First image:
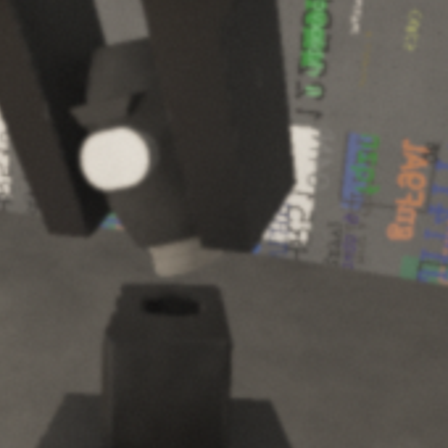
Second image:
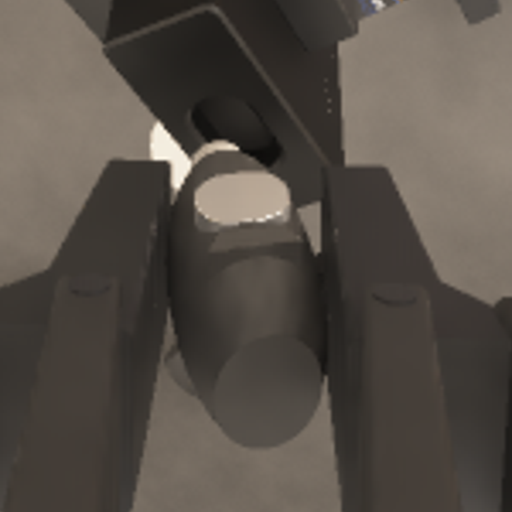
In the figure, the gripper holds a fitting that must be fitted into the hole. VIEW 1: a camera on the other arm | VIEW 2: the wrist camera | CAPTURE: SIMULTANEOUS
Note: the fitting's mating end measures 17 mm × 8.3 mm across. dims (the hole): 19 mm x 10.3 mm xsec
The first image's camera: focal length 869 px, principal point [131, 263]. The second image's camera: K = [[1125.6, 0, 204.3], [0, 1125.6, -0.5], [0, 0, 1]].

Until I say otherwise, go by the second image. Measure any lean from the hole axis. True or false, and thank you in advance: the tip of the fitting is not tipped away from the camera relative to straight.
False
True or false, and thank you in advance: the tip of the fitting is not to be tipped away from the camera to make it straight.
True
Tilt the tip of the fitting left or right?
Right
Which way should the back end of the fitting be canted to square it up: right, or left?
It should be canted left.
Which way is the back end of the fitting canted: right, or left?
It's canted right.
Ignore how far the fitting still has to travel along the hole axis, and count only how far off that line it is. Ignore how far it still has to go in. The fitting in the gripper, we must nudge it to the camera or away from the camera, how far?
To the camera, 1.8 mm.
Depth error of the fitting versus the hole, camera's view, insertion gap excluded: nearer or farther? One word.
farther
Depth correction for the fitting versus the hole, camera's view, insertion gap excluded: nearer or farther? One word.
nearer
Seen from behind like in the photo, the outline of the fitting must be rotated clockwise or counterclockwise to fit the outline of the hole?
counterclockwise
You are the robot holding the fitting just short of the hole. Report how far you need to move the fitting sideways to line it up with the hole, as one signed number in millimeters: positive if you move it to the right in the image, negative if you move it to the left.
+2.7 mm
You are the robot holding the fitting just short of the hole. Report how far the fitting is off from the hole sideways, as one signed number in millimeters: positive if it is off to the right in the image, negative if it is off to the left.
-2.7 mm
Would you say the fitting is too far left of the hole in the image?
Yes
